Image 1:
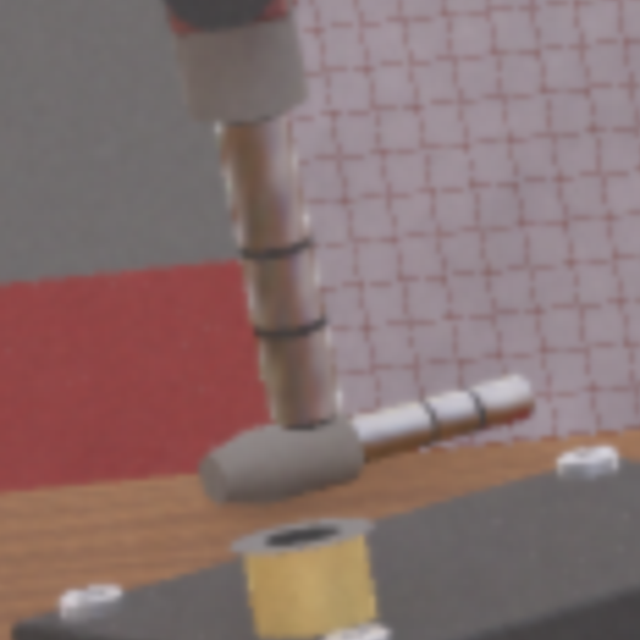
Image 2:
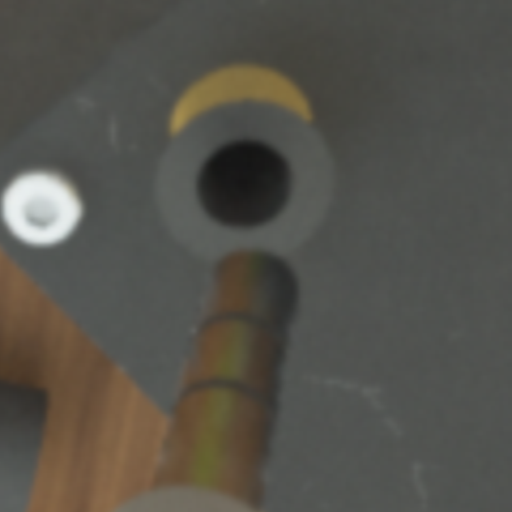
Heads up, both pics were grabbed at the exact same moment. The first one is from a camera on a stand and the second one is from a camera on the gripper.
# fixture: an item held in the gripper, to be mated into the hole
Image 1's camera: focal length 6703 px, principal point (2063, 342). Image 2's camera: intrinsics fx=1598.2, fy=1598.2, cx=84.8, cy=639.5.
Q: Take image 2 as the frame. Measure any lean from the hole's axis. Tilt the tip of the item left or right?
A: Left

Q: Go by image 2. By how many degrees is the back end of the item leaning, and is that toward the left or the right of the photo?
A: 8.6°, toward the left.

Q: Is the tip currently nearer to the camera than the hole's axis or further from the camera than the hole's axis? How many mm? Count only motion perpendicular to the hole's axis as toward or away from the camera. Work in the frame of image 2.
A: 2.2 mm further
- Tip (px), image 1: (308, 422)
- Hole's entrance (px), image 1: (302, 536)
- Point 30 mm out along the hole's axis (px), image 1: (248, 209)
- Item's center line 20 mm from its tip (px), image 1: (269, 211)
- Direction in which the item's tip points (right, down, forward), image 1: [0.09, 0.94, 0.34]
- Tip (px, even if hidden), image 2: (253, 284)
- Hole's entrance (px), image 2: (244, 184)
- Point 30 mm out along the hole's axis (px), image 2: (262, 426)
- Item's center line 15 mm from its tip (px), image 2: (225, 409)
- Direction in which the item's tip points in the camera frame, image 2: [0.19, -0.67, 0.72]
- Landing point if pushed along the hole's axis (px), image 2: (248, 212)
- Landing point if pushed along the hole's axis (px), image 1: (327, 532)
